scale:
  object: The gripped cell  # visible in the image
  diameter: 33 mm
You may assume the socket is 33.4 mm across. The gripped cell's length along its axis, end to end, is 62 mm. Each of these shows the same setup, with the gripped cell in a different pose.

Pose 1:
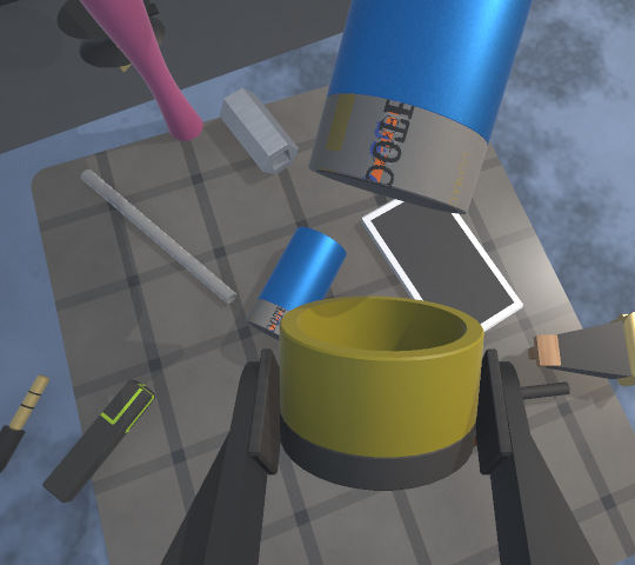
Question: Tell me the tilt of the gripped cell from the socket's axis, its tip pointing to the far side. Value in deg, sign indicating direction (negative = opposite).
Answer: -5.4
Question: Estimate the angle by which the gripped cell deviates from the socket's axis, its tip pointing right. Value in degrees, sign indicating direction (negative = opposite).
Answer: -13.7
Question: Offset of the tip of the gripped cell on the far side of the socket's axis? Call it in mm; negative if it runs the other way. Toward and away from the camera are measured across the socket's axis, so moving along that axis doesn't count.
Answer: 7.7
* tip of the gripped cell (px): (387, 192)

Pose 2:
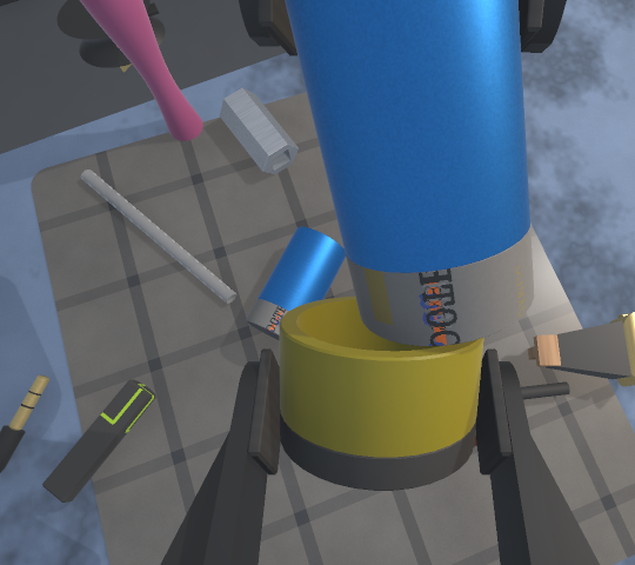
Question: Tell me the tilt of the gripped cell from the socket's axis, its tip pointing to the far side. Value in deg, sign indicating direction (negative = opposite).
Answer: 14.5
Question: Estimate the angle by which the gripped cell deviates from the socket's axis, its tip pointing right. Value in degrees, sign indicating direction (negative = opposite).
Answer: 11.9
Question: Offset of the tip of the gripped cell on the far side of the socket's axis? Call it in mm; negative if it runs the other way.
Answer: -0.5
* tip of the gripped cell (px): (444, 298)

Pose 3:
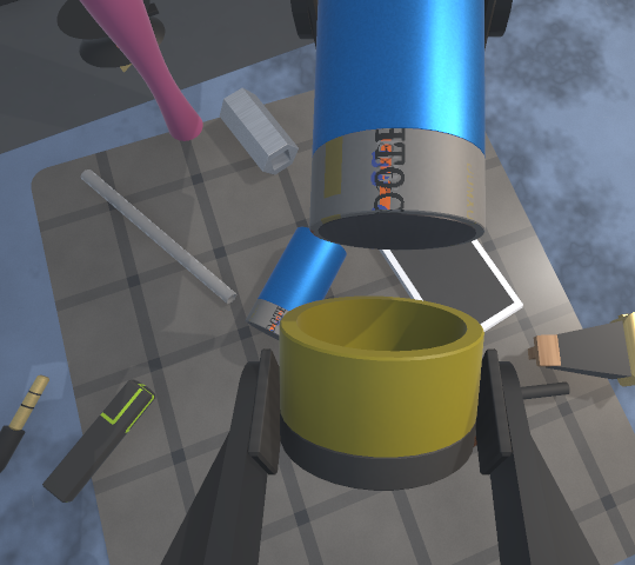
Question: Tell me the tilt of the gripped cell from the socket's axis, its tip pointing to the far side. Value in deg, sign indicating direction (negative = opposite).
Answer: -19.4
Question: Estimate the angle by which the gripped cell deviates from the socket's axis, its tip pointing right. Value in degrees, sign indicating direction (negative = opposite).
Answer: 1.5
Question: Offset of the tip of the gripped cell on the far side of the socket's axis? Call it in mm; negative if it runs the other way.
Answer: 0.2
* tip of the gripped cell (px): (396, 235)

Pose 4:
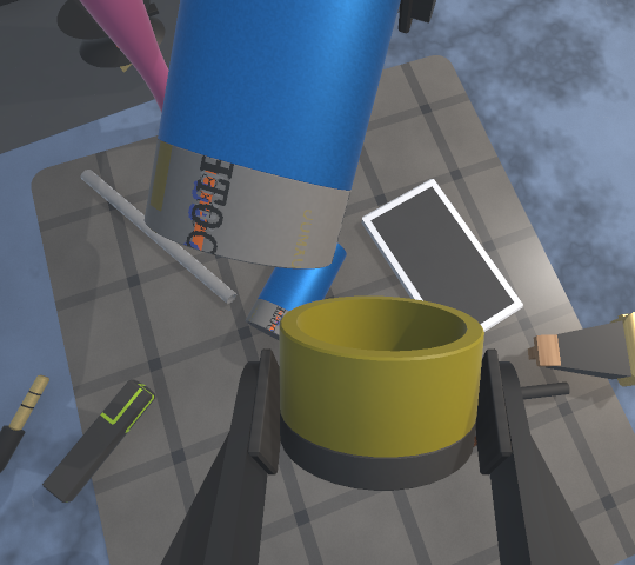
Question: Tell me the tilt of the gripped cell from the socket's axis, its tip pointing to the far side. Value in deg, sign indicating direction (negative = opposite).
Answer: 2.3
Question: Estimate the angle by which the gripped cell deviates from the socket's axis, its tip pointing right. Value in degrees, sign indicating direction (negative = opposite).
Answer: -13.2
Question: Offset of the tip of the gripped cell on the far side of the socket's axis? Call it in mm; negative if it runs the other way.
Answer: -1.6
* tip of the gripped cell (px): (243, 240)

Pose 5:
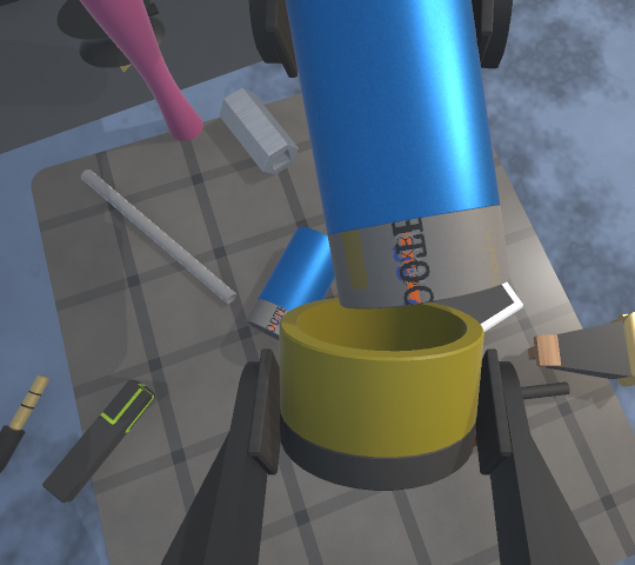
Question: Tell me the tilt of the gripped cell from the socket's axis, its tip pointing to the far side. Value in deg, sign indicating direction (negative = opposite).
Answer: -6.0
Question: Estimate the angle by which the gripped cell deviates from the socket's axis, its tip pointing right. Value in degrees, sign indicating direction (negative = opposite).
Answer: 12.3
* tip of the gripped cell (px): (423, 290)

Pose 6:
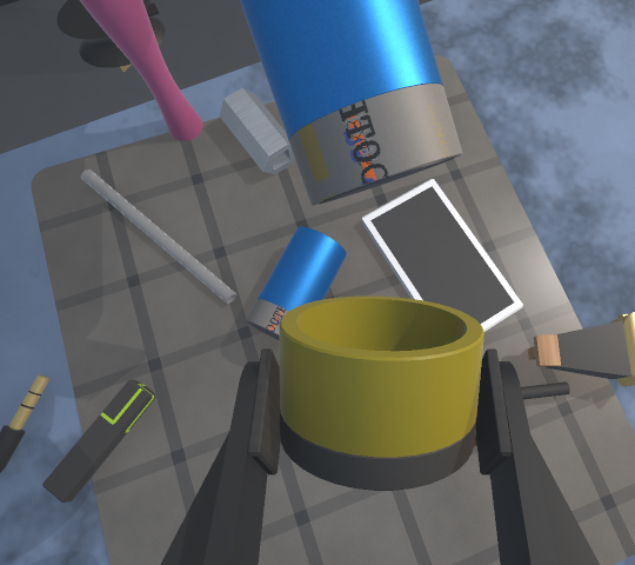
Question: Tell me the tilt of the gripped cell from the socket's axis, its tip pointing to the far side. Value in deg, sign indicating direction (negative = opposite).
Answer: -2.3
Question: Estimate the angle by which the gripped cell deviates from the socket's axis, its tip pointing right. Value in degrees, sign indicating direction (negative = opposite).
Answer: 20.6
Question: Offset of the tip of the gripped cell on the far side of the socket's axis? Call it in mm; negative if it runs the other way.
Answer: 11.8
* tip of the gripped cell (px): (386, 181)
